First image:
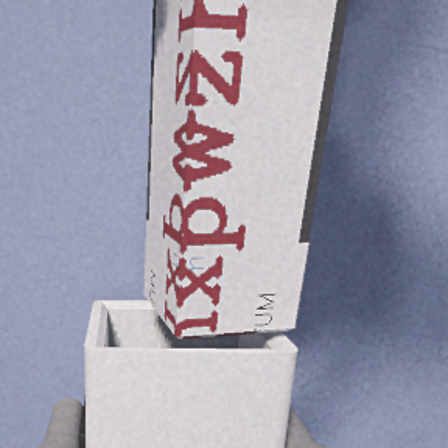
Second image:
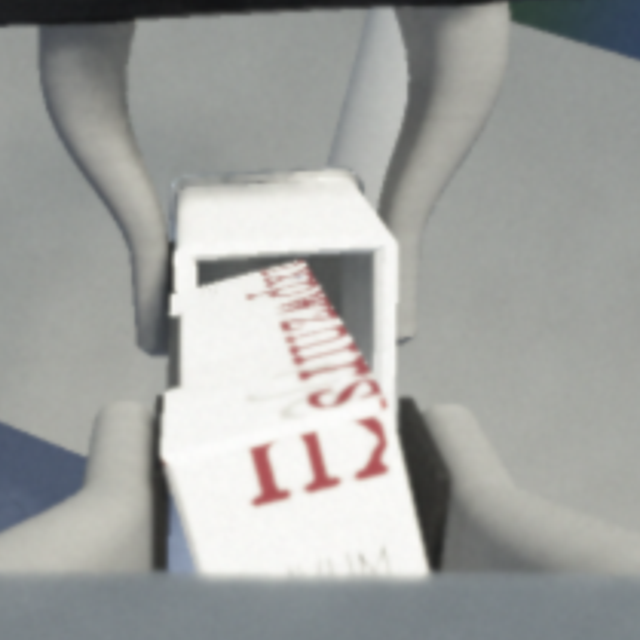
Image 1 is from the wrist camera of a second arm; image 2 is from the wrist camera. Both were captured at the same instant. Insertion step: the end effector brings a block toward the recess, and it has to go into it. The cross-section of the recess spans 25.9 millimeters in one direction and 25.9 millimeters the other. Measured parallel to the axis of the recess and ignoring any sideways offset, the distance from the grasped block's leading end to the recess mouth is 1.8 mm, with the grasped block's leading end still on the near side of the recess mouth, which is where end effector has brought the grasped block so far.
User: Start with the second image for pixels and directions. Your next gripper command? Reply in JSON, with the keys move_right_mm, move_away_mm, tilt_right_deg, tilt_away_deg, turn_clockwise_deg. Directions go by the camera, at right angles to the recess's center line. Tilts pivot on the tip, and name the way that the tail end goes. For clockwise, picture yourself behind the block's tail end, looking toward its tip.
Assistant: {"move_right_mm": 4.7, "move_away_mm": 2.4, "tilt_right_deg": -1, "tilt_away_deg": 6, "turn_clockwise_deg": 12}
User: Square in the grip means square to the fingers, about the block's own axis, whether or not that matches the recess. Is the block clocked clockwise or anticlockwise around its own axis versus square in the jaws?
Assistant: anticlockwise
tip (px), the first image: (213, 314)
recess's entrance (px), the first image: (181, 322)
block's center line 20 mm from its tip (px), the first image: (225, 189)
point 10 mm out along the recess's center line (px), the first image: (185, 263)
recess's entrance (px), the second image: (287, 343)
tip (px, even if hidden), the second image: (253, 339)
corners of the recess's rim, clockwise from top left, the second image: (195, 262), (377, 253), (374, 419), (203, 428)
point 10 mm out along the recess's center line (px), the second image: (294, 368)
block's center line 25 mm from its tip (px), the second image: (266, 390)
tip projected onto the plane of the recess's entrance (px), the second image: (252, 335)
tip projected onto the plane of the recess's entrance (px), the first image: (212, 325)
